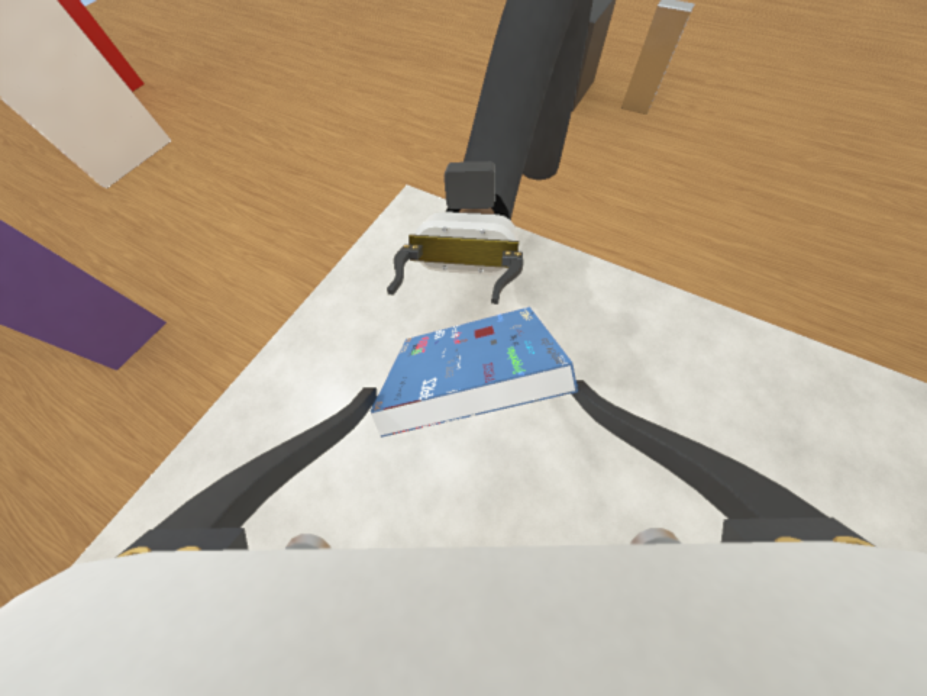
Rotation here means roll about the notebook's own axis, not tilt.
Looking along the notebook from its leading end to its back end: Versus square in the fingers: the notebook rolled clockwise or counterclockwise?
clockwise
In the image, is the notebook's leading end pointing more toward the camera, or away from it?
away
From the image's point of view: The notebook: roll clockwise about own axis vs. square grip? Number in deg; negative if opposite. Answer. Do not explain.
-12.7
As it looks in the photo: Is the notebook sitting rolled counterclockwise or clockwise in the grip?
counterclockwise
